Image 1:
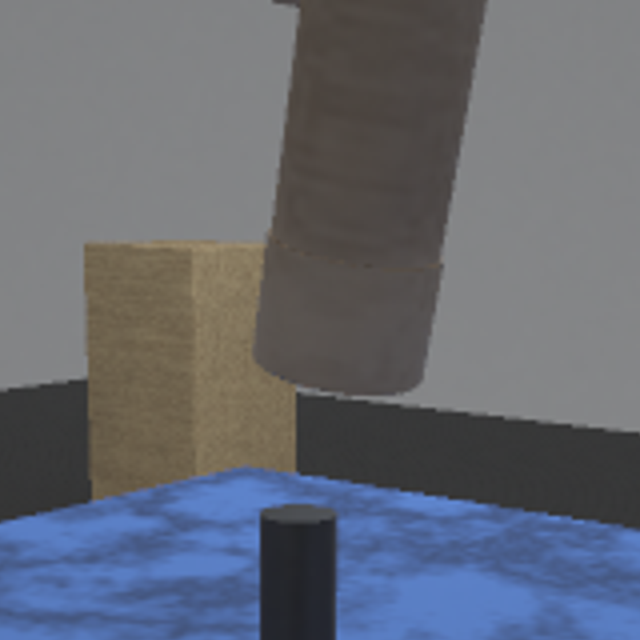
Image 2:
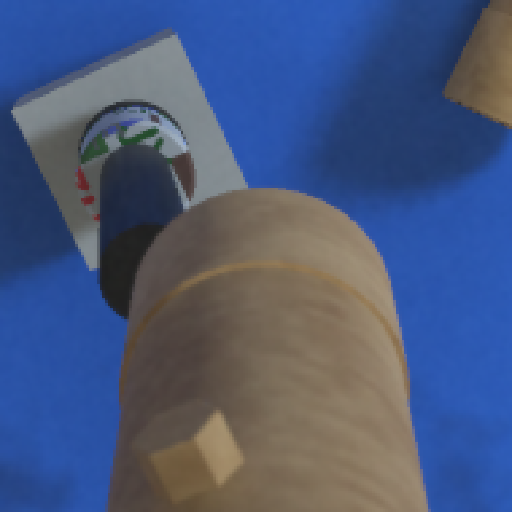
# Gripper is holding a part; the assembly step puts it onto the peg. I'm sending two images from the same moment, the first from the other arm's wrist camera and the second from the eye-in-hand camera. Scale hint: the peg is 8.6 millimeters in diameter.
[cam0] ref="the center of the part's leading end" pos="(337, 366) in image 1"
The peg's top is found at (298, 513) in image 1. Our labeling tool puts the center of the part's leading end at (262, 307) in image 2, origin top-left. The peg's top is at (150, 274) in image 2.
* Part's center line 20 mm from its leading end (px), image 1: (365, 187)
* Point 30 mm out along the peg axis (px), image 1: (299, 233)
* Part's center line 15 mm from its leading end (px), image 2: (264, 402)
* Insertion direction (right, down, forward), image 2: [-0.08, -0.14, 0.99]
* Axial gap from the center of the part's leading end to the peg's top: 15.3 mm
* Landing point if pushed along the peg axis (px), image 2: (245, 269)
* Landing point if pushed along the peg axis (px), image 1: (336, 500)

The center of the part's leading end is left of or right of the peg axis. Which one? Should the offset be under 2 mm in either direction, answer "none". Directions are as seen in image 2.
Right

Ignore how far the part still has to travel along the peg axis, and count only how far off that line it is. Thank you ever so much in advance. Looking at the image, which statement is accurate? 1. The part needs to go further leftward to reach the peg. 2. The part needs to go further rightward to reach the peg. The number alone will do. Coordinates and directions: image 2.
1

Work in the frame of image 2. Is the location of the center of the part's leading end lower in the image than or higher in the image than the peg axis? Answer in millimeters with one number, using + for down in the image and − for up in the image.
-0.3

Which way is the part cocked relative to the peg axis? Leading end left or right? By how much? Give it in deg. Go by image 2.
5° right

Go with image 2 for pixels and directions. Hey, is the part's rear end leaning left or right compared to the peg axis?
Left

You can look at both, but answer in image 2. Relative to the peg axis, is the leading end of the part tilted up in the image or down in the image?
Up

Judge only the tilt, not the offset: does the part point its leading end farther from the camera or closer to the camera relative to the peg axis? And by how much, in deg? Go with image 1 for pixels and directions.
11° farther

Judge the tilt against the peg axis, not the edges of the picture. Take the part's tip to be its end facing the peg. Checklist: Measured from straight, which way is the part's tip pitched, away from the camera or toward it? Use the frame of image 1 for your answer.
The tip is pitched 11° away from the camera.
